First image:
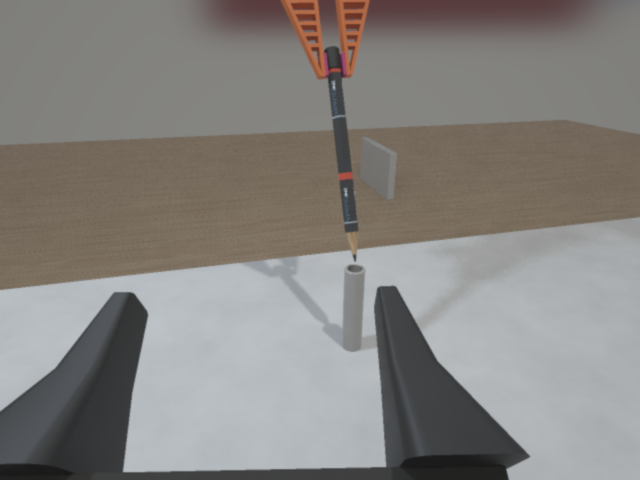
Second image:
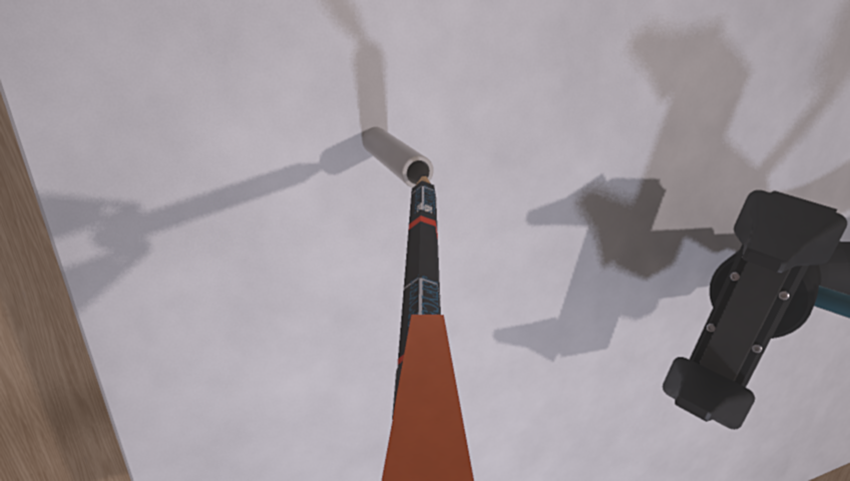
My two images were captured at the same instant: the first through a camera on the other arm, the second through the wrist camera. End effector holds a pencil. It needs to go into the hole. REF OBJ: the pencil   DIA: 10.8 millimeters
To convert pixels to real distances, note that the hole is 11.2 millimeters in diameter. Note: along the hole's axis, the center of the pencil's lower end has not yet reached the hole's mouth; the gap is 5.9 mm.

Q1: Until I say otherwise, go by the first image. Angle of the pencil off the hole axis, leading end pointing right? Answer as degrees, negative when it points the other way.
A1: 9
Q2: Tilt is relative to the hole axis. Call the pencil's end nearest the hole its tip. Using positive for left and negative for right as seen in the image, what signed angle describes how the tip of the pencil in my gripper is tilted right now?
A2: -9°
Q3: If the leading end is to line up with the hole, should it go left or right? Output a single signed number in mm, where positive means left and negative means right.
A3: 0.2
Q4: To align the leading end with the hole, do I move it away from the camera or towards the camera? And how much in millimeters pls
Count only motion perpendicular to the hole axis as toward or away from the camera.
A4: away, 0.6 mm
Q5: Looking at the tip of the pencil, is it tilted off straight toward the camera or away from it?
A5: Toward
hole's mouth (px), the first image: (354, 268)
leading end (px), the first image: (355, 261)
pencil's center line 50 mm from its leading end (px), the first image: (347, 191)
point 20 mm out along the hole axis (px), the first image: (355, 243)
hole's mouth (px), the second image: (418, 172)
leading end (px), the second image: (424, 175)
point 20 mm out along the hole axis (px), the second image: (434, 184)
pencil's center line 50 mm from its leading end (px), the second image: (423, 220)
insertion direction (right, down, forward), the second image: [-0.36, -0.38, 0.85]
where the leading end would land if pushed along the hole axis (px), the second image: (419, 172)
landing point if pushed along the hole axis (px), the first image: (355, 269)
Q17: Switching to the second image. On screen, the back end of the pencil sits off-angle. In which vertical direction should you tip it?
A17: Up
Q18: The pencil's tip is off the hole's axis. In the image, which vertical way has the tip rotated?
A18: Up
